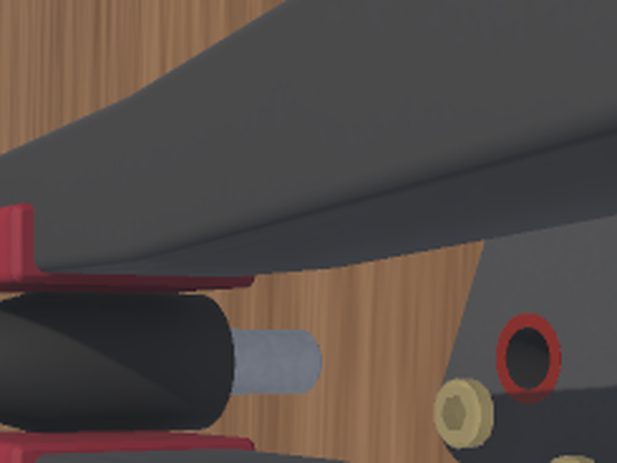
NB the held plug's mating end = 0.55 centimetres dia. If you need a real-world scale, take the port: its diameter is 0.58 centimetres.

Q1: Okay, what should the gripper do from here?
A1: It's lined up and straight, so push it straight in.
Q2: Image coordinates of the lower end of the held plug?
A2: (309, 361)
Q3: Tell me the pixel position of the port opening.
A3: (527, 358)
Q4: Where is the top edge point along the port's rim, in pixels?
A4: (527, 327)
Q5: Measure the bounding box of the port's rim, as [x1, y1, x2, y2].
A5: [505, 327, 550, 389]
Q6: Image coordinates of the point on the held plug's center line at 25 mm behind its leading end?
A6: (45, 362)
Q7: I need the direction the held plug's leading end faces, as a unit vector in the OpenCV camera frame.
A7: [0.91, 0.00, 0.41]
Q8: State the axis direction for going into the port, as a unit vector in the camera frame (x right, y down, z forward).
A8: [0.91, -0.01, 0.41]
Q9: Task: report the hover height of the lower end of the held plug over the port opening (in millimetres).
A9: 24 mm
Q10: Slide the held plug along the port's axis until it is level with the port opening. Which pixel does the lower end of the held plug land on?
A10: (526, 358)
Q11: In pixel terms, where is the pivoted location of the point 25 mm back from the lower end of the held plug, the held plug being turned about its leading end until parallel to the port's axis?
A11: (45, 365)
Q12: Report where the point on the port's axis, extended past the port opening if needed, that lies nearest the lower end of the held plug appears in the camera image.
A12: (309, 361)
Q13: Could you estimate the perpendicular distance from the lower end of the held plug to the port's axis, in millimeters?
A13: 0 mm
